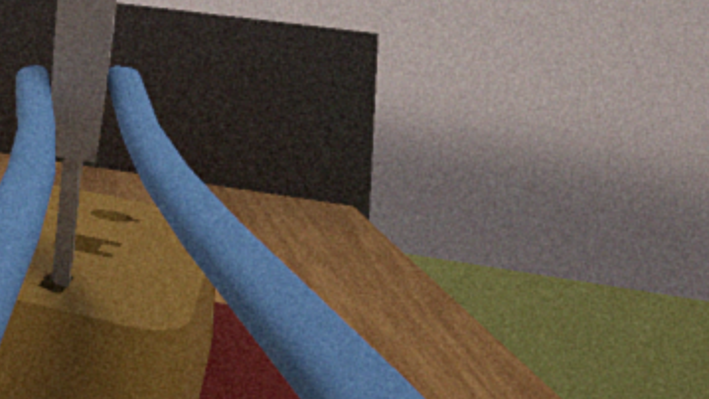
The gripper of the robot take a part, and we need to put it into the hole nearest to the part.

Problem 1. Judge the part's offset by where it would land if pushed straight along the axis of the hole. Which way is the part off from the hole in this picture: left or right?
right

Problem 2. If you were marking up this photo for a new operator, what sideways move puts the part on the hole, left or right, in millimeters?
Left, 0.9 mm

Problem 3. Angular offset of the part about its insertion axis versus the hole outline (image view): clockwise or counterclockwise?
counterclockwise

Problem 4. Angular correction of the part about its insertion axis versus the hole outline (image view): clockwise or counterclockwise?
clockwise

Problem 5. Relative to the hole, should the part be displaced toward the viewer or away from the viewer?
Toward the viewer

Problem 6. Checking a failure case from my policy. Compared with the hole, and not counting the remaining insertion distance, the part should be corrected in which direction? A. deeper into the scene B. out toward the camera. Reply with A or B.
B

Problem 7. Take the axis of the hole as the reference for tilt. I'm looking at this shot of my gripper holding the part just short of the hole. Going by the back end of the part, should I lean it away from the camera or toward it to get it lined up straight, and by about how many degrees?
Away from the camera, 5°

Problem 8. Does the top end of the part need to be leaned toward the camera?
No
